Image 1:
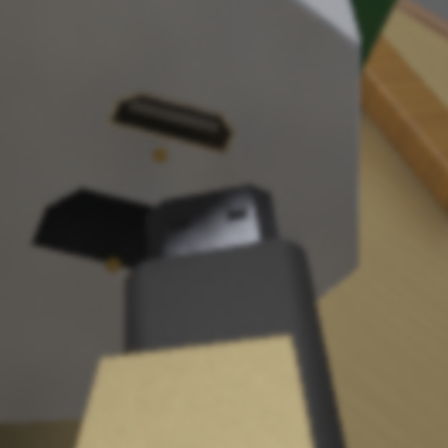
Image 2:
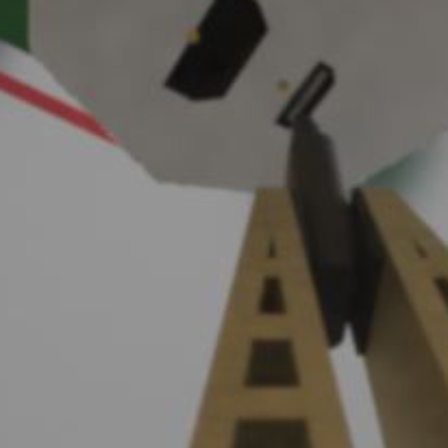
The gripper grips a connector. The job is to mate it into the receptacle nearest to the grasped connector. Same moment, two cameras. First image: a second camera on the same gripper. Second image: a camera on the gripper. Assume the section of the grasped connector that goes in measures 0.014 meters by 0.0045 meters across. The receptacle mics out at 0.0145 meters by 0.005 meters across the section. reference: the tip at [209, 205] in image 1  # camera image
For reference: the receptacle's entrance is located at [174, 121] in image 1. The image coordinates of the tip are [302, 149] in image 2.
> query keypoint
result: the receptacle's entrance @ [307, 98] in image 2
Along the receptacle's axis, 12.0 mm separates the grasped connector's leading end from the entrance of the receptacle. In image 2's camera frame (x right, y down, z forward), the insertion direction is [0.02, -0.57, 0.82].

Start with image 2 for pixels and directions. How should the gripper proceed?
Turn the connector 29 degrees clockwise, as seen from its rear end. Move the connector 2.9 mm to the right and 2.7 mm toward the viewer. Then slide it straight in.

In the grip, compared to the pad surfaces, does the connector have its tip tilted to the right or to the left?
right
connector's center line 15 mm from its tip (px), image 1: [221, 323]
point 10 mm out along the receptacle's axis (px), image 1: [175, 182]
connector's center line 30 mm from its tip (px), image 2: [321, 273]
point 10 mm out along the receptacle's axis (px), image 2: [314, 126]
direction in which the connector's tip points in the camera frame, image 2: [0.04, -0.61, 0.79]
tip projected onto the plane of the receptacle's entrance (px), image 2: [295, 114]
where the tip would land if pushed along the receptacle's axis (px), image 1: [205, 129]

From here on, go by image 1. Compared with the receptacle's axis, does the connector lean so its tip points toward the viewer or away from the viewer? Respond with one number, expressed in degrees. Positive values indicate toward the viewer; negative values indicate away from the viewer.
1

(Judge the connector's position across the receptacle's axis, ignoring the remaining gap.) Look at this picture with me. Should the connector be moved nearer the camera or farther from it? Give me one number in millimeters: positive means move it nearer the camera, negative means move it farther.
+1.5 mm
